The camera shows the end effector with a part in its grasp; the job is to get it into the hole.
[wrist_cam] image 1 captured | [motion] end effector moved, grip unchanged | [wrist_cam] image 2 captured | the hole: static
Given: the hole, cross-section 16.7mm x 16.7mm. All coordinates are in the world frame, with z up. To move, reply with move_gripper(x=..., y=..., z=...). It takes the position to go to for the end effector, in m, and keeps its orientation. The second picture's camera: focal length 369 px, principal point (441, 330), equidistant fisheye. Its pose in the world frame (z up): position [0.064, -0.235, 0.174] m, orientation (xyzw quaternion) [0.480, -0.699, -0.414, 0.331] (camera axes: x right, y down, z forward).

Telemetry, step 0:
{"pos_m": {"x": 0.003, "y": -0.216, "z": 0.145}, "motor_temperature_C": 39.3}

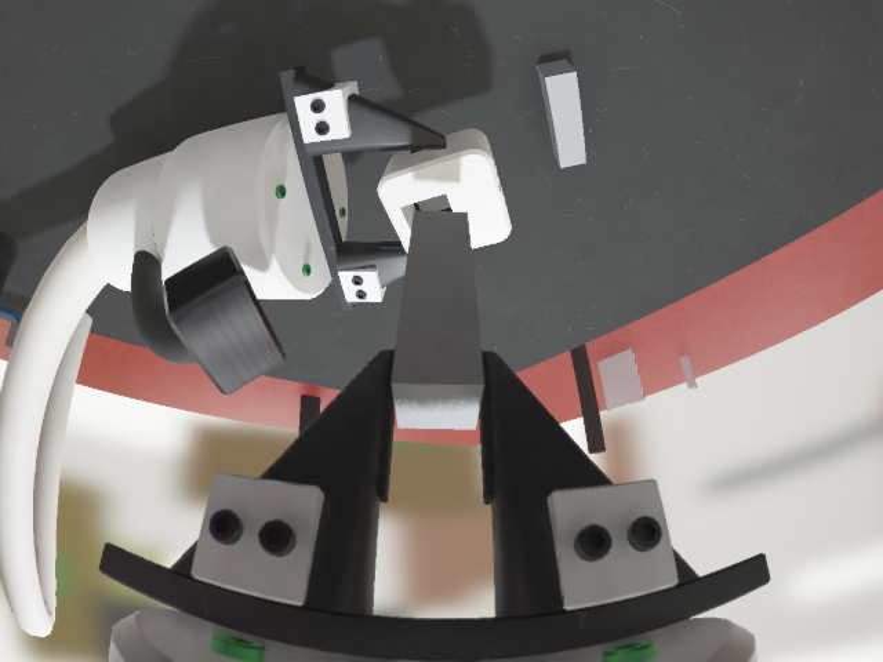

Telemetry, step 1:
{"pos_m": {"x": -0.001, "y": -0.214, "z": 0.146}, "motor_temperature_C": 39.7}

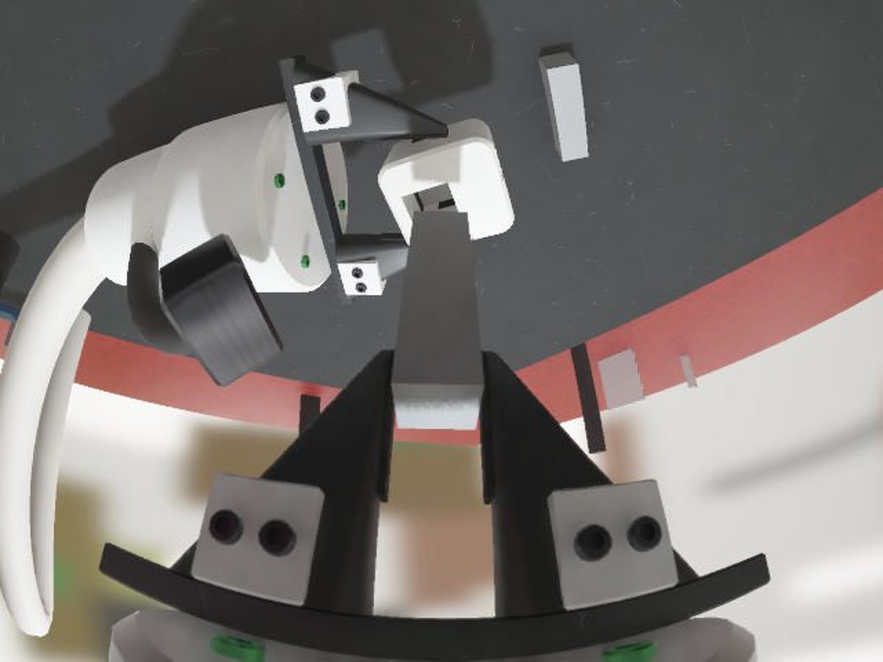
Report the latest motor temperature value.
39.7 C

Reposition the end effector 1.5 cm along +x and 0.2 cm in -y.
move_gripper(x=0.014, y=-0.216, z=0.146)
